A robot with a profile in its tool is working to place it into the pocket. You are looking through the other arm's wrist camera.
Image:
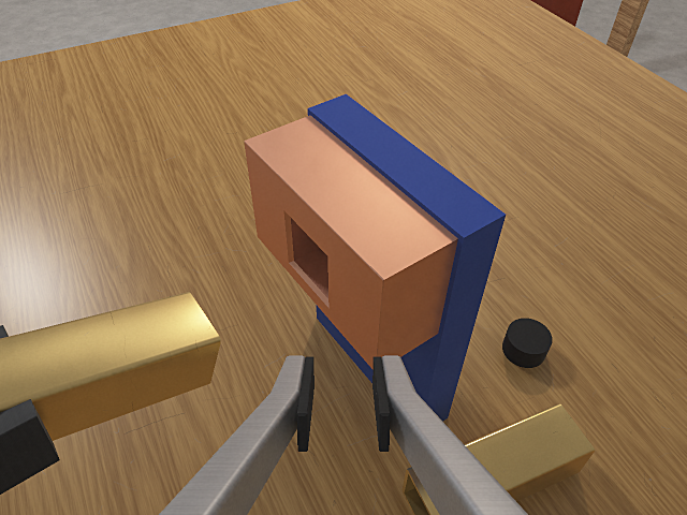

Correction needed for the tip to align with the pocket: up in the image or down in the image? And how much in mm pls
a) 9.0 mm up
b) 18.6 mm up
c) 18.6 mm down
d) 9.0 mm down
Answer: a
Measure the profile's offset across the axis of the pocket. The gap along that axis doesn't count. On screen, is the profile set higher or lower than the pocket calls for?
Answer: lower
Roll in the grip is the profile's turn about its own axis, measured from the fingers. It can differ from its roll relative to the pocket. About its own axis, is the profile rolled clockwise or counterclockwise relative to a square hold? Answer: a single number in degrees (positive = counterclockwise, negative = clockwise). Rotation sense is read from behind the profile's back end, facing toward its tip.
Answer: -11
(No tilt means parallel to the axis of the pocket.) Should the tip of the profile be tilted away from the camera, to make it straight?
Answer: No
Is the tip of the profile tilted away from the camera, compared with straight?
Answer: Yes
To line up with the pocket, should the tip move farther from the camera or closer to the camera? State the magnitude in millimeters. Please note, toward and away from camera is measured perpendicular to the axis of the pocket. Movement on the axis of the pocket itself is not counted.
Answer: 10.1 mm closer
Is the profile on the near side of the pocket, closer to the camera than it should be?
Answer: No
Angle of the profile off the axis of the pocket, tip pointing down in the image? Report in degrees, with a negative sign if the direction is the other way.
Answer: 10
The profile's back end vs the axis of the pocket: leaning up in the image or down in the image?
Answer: Up
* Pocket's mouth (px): x=306, y=259
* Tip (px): x=199, y=337
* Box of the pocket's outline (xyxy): [286, 215, 326, 302]
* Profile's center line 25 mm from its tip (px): x=141, y=355
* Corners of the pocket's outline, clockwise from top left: x=286, y=215, x=325, y=256, x=326, y=302, x=290, y=262
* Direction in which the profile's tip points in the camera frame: [0.76, -0.19, 0.62]
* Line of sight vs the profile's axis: 67°
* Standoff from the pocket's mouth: 55.9 mm
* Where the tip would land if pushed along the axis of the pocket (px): x=308, y=280
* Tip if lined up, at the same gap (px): x=192, y=317
